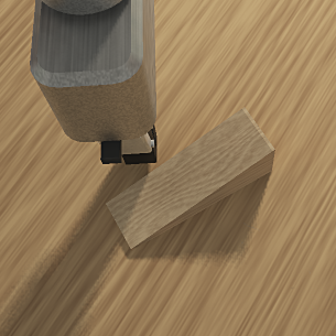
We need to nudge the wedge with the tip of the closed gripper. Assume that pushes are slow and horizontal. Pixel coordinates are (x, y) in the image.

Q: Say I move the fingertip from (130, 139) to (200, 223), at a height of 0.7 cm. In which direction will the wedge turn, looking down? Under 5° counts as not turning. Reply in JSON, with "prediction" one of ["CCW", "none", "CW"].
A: {"prediction": "CCW"}
